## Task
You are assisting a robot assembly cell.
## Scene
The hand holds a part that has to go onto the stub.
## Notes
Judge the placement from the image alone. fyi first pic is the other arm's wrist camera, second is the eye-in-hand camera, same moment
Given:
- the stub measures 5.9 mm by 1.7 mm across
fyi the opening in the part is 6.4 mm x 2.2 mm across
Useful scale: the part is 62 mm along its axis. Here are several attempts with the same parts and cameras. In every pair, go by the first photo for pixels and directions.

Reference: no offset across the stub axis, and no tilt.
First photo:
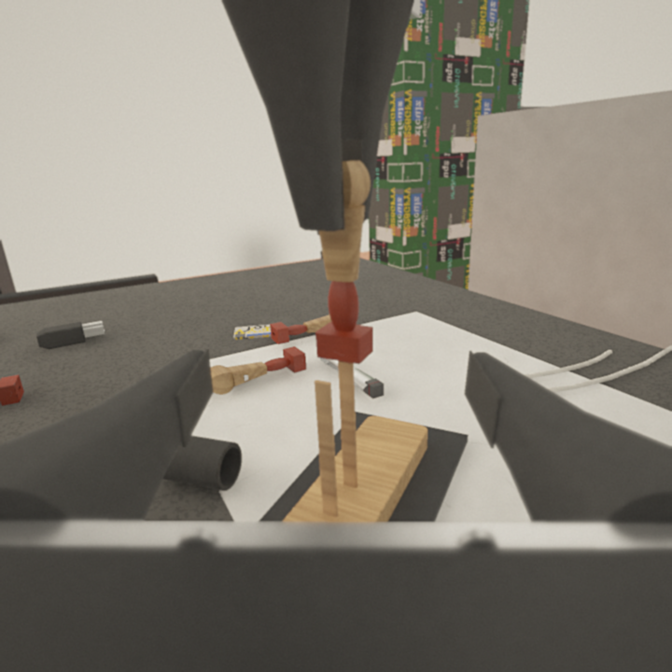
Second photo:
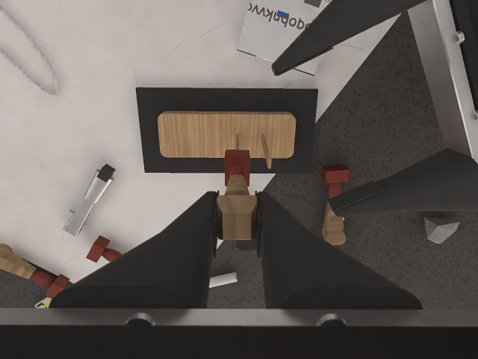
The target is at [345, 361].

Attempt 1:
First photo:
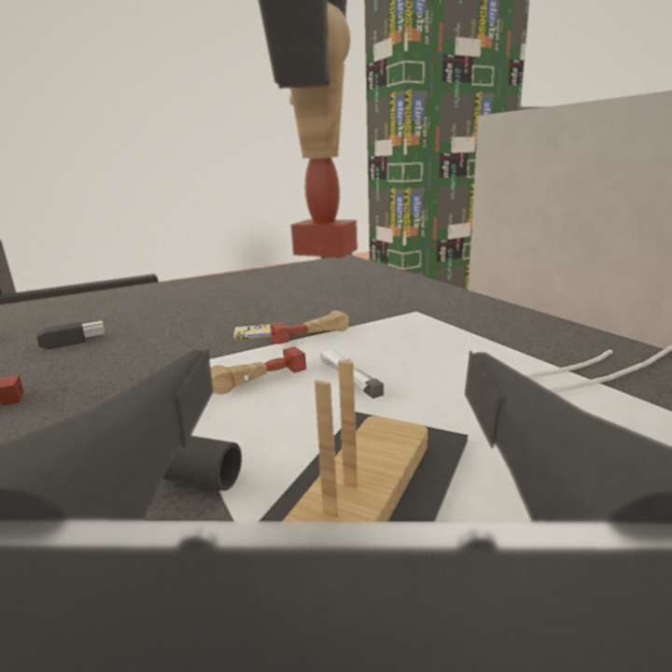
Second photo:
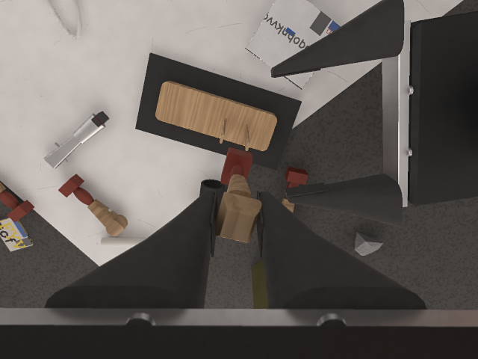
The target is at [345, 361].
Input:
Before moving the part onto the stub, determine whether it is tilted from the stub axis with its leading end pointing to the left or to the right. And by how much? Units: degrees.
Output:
0.2 deg right

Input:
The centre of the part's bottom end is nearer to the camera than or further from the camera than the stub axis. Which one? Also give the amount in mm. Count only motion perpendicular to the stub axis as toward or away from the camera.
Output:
8.5 mm nearer

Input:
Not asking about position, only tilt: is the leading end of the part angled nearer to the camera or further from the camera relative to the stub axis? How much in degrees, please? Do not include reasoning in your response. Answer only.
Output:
0.5 deg further
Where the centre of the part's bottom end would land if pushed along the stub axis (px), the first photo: [331, 372]
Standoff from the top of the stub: 39.7 mm
